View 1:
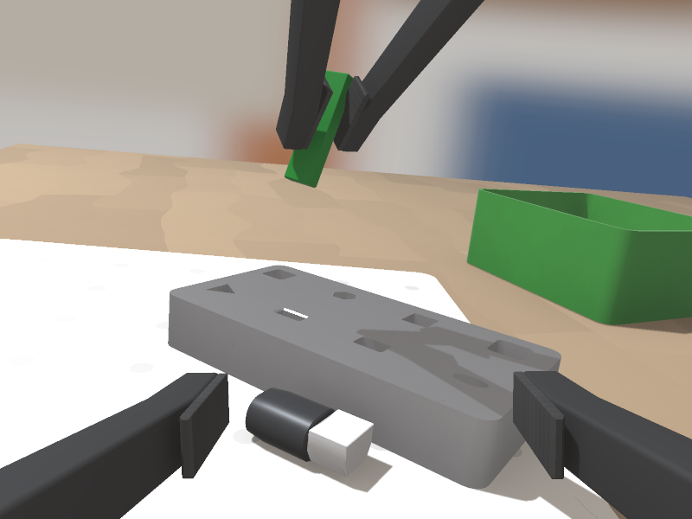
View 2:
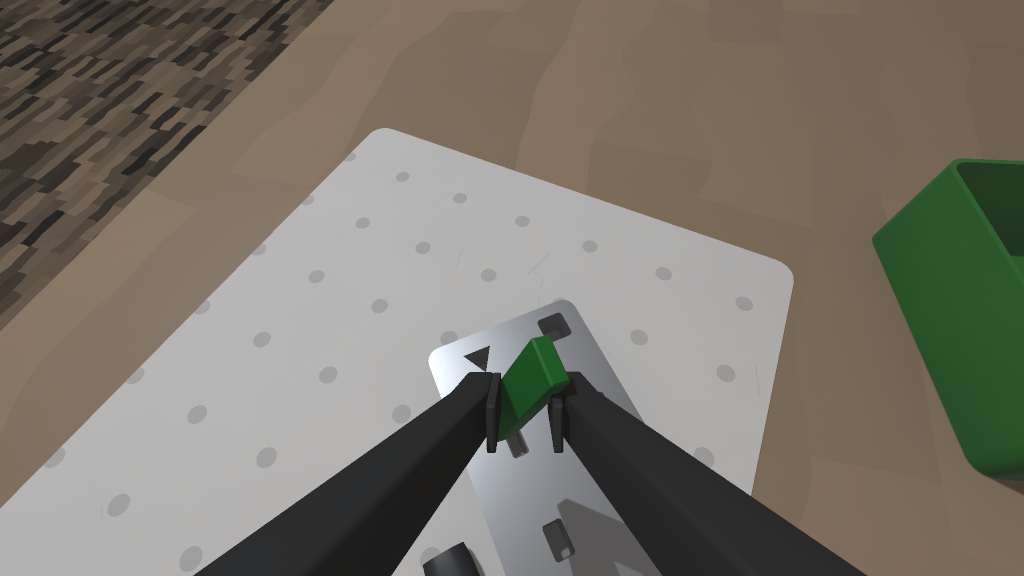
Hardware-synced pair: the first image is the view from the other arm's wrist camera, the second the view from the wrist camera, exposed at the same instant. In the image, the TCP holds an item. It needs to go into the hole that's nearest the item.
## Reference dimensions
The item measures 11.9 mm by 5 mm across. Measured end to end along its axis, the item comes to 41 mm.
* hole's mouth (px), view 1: [290, 314]
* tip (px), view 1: [299, 182]
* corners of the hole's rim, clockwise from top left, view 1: [274, 311], [283, 308], [307, 317], [298, 320]
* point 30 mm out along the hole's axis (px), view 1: [297, 239]
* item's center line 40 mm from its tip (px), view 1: [338, 75]
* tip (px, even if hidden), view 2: [497, 420]
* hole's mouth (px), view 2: [514, 439]
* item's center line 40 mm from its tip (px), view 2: [550, 360]
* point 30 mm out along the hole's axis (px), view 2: [514, 417]
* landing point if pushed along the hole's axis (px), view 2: [502, 458]
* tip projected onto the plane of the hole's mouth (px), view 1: [287, 322]
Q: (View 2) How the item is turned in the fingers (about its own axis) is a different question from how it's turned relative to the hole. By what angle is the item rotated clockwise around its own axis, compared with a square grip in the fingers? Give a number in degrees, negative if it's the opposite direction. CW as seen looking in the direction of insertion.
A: -22
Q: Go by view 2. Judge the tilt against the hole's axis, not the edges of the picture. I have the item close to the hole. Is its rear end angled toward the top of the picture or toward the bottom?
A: Top
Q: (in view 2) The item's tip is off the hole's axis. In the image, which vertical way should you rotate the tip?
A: Up
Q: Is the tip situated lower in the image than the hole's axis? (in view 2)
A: yes
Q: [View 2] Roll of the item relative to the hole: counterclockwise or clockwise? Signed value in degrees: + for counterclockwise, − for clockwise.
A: -2
